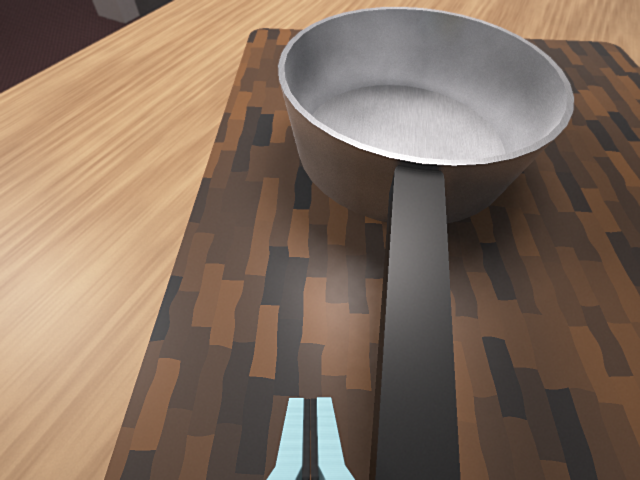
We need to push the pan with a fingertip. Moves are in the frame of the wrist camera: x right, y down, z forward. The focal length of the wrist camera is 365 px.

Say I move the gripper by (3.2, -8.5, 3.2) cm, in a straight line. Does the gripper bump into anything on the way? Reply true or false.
false

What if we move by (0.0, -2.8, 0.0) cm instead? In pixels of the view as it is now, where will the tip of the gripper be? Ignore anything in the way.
(310, 326)

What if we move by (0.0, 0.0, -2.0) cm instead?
(308, 458)

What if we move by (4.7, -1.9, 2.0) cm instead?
(446, 337)

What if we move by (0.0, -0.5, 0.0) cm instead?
(310, 402)
